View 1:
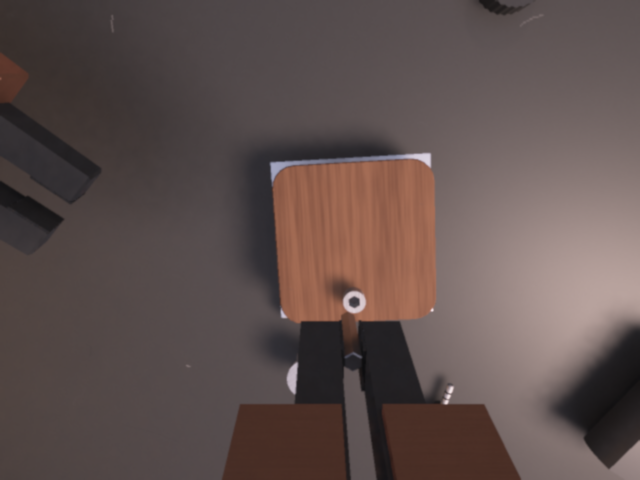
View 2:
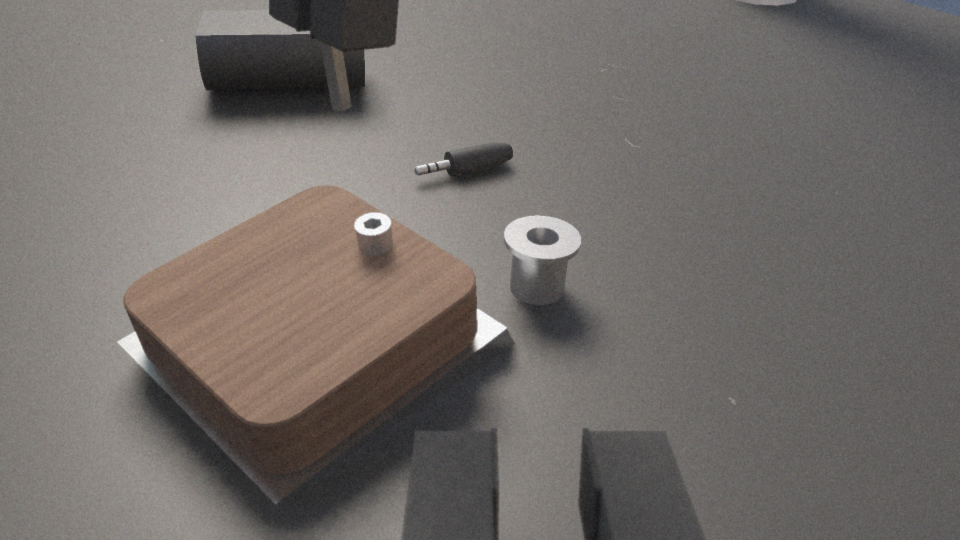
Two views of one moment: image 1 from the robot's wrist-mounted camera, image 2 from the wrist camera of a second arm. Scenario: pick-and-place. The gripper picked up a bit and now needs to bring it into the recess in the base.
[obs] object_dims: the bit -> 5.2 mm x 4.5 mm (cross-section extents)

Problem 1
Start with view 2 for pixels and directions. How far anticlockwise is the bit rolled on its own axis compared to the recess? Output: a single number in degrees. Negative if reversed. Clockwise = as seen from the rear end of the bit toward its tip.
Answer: -3
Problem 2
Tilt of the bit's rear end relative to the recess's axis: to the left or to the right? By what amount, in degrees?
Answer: 1° left
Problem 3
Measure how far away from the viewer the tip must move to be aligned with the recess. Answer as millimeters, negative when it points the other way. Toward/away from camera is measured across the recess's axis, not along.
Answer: 7
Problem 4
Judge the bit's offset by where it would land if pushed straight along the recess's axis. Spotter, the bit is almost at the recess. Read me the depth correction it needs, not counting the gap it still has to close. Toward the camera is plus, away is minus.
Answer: -7 mm
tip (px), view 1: (347, 318)
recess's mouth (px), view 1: (354, 302)
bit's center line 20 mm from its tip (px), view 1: (350, 340)
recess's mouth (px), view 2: (372, 223)
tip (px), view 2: (341, 106)
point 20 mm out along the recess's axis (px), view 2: (363, 161)
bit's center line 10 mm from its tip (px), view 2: (334, 67)
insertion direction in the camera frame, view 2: [0.03, 0.76, 0.65]
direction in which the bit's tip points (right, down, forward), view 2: [0.04, 0.76, 0.65]
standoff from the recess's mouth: 40 mm
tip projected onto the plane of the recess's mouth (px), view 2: (363, 240)
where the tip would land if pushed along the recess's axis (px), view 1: (344, 287)
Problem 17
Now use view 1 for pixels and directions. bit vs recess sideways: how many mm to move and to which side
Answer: 3 mm, right
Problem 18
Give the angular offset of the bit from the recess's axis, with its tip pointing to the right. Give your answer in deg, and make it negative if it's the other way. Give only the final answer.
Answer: -1
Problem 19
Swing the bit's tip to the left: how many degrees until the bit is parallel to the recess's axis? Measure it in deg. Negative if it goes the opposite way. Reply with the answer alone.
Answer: -1
